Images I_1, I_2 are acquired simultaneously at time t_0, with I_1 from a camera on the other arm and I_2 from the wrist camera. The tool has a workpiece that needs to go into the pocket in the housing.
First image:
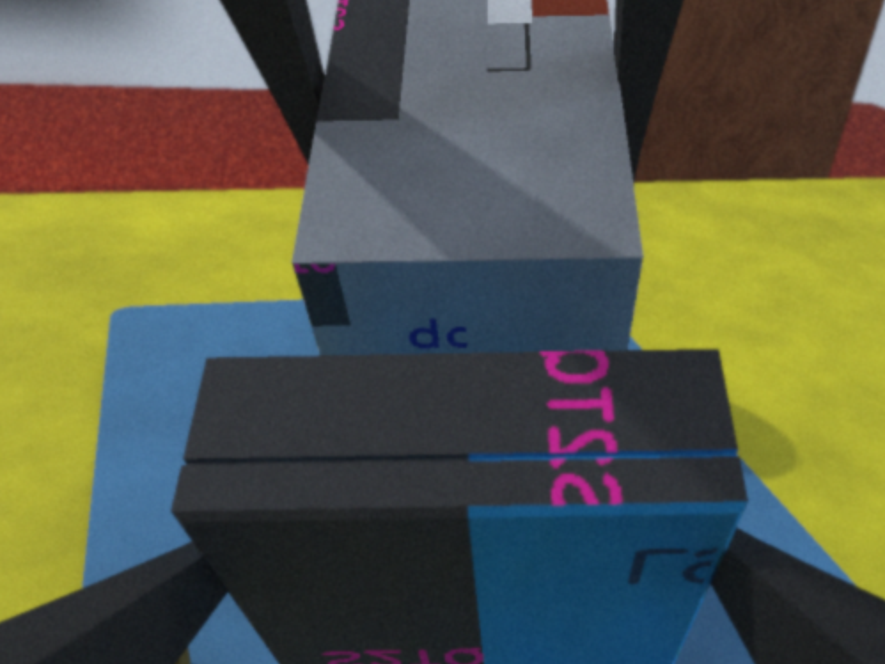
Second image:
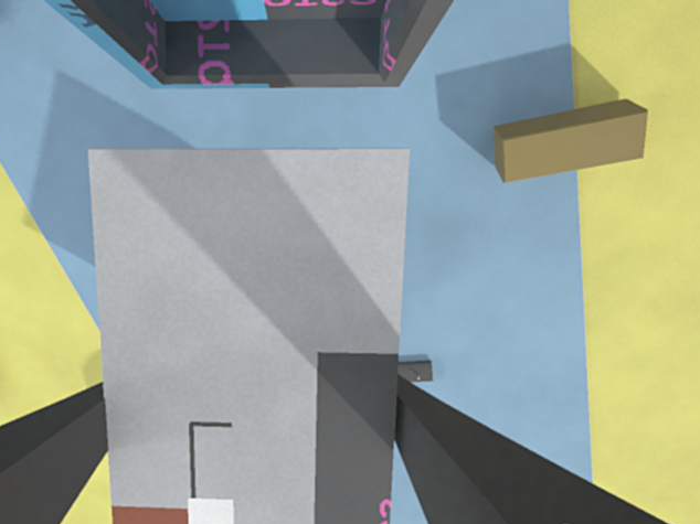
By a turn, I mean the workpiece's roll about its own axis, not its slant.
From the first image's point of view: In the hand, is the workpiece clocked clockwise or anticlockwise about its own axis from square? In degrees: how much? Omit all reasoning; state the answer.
clockwise, 3°

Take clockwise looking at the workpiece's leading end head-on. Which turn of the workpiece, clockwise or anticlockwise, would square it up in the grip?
anticlockwise
